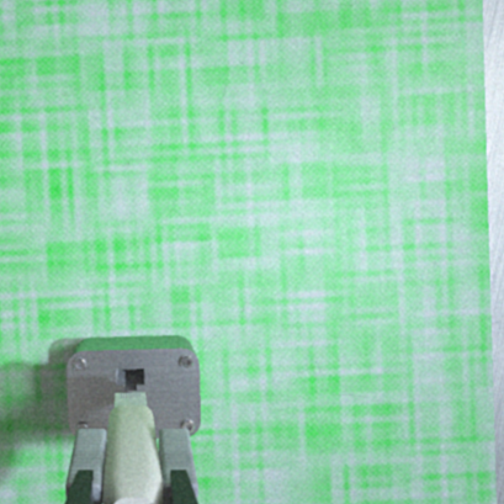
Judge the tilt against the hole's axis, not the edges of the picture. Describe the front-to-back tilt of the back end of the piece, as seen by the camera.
Leaning away from the camera
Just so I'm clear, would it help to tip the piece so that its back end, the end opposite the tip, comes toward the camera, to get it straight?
Yes
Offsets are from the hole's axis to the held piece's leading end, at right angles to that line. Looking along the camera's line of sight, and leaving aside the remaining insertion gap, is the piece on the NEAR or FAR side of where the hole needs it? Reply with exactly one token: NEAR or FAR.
FAR
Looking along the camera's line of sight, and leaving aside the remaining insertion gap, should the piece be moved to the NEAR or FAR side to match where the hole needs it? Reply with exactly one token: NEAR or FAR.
NEAR
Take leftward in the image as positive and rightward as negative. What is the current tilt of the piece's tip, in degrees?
2°
